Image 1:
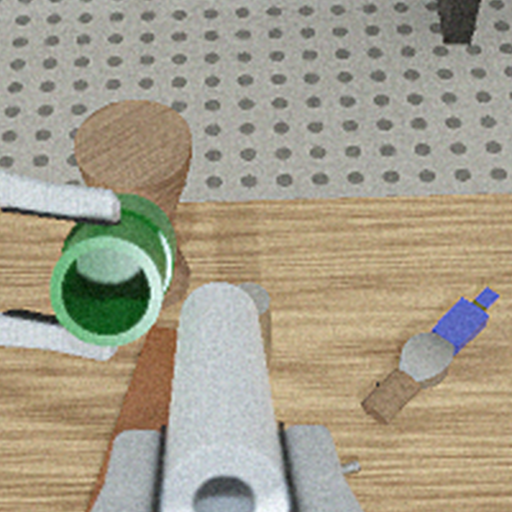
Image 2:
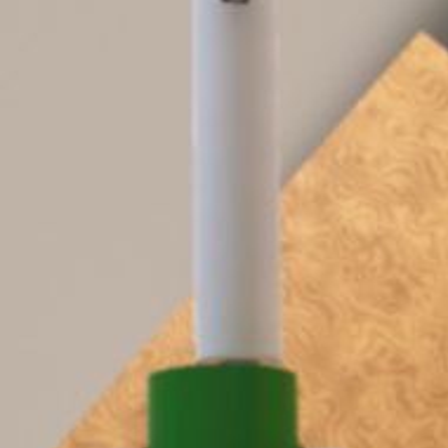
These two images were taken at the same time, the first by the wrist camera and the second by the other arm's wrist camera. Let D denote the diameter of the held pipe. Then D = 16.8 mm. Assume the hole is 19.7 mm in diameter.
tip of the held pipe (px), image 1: [218, 320]
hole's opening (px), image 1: [105, 292]
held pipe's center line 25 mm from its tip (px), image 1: [219, 355]
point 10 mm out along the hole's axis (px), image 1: [101, 304]
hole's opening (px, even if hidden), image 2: [222, 378]
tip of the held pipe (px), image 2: [239, 362]
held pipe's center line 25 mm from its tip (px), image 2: [237, 236]
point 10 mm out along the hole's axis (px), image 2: [221, 318]
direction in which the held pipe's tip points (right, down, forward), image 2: [0.01, 0.99, -0.16]
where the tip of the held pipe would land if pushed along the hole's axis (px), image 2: [239, 400]
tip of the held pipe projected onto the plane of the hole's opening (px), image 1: [218, 311]

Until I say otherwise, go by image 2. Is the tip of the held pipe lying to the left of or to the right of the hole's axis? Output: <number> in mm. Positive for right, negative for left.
3.0

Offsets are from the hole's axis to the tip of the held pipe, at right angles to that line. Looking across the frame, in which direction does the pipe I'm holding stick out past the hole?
To the right.

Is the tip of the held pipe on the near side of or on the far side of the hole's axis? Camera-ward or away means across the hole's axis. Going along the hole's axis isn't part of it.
far side

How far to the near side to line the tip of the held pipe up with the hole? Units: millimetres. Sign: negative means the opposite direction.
24.8
